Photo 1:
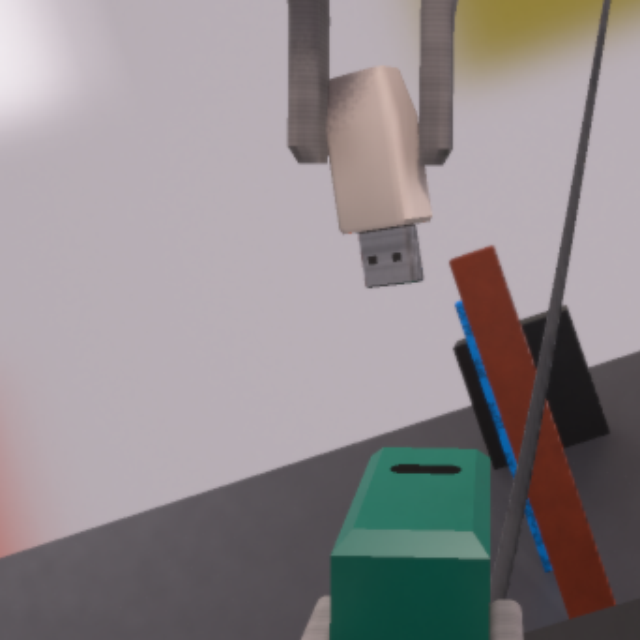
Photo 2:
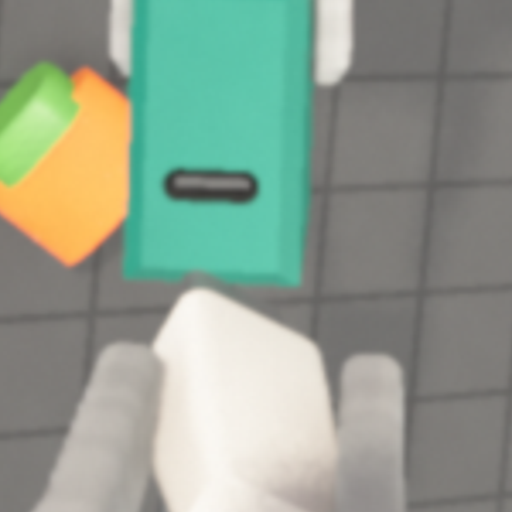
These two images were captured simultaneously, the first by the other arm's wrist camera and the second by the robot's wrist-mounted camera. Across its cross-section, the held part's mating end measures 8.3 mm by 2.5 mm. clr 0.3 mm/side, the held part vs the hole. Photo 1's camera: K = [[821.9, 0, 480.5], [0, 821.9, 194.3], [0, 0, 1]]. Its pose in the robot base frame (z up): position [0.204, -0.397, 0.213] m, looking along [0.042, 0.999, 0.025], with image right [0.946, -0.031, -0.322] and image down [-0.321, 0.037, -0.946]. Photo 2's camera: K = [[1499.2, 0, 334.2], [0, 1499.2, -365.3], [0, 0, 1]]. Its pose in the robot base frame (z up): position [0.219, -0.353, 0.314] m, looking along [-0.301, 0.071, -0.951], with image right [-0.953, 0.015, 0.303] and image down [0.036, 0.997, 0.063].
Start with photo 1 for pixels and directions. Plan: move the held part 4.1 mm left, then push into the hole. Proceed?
No. That move goes the wrong way. Tilt the held part's rear end 9.1 deg right and 5.0 deg towards the camera, pivoting on its tip. Turn it 28.7 deg counterclockwise, as seen from its rear end. Shift the held part 4.1 mm right. Then push it straight in.
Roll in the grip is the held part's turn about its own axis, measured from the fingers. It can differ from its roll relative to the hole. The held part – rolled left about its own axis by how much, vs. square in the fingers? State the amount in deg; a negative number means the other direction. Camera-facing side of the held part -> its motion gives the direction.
29.0
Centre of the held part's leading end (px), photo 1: (394, 284)
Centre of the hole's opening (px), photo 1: (425, 469)
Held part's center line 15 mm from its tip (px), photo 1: (377, 163)
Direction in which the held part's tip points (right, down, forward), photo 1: [0.15, 0.99, -0.04]
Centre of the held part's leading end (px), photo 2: (230, 301)
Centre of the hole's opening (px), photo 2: (211, 186)
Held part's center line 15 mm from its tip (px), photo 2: (244, 420)
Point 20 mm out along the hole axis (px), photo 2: (180, 281)
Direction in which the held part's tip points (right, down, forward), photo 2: [-0.13, -0.07, 0.99]
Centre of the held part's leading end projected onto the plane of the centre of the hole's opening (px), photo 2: (257, 188)
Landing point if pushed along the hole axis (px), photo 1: (392, 468)
